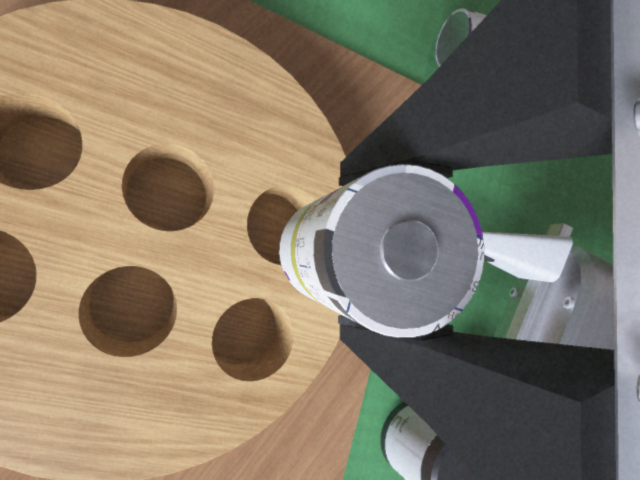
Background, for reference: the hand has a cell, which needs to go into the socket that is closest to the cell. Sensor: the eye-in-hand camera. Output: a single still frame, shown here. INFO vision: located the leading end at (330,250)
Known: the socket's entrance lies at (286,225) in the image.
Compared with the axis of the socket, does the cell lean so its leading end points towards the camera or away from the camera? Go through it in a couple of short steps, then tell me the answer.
If it were straight, the cell would be seen about 22° from end-on
It's seen about 14° from end-on
Its tail end leans 22 - 14 = 8° towards the camera, so its leading end points away from the camera
Answer: away

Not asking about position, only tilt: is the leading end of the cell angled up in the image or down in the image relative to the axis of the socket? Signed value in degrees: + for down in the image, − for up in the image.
1

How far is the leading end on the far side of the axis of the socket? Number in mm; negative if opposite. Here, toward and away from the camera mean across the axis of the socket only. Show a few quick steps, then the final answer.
Leading end at (330,250), socket at (286,225)
Gap along the axis ≈ 56.9 mm
Pushed straight in, it lands at (282,250)
Its miss has a component of 6.6 px towards the camera
Scale that way ≈ 2.17 px/mm
Offset = 6.6 / 2.17 = 3.0 mm
Answer: -3.0

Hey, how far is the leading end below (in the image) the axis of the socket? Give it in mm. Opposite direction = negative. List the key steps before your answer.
Leading end at (330,250), socket at (286,225)
Gap along the axis ≈ 56.9 mm
Pushed straight in, it lands at (282,250)
Its miss has a component of 24.1 px down in the image
Scale that way ≈ 2.25 px/mm
Offset = 24.1 / 2.25 = 10.7 mm
Answer: 10.7

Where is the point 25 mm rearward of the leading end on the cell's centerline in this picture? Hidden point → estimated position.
(352,250)

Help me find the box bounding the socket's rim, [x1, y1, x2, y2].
[246, 185, 323, 265]

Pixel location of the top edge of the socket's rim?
(283,185)

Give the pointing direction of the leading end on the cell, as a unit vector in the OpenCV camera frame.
[-0.22, 0.02, 0.98]

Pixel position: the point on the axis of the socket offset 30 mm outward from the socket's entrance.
(308,221)

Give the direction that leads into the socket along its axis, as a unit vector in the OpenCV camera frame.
[-0.35, 0.02, 0.94]

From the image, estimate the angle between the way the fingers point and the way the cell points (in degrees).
26

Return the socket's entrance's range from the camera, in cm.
19.9 cm

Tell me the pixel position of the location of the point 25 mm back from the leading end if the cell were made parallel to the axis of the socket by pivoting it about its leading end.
(364,250)
